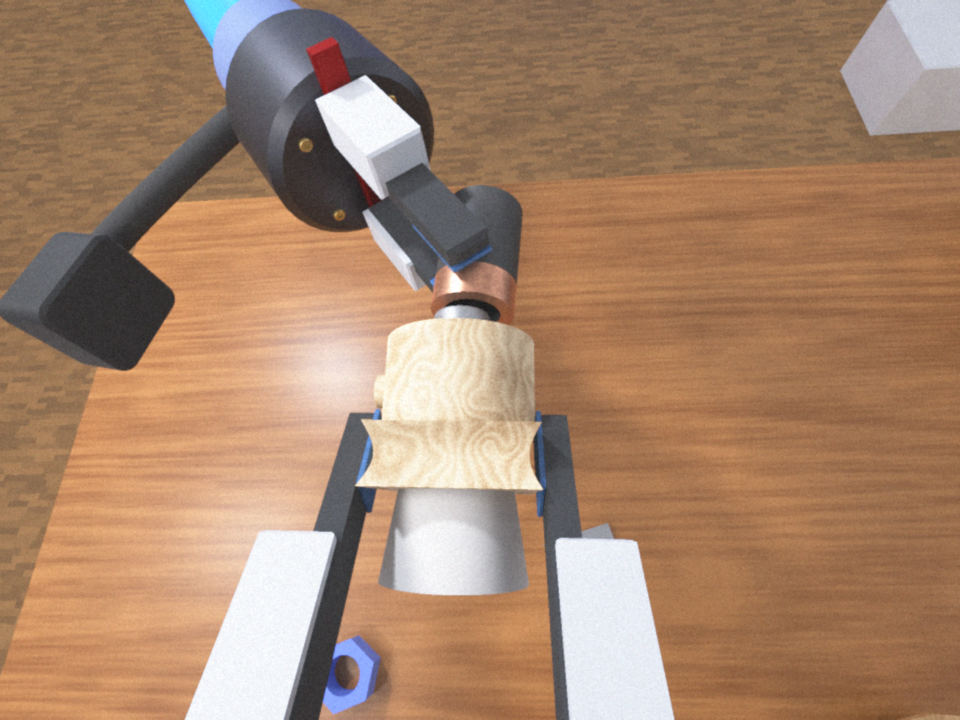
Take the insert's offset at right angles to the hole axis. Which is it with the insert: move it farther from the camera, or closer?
Move it farther from the camera, 2.6 mm.
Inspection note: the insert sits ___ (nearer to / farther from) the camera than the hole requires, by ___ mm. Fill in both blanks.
Nearer to, 2.6 mm
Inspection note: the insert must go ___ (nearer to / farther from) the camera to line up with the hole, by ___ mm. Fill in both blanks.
Farther from, 2.6 mm
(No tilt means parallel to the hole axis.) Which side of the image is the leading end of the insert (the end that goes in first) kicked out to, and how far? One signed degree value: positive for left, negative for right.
5.2°
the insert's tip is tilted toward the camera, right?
yes
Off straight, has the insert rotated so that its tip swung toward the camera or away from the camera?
Toward the camera
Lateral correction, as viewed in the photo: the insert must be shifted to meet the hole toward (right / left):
Right
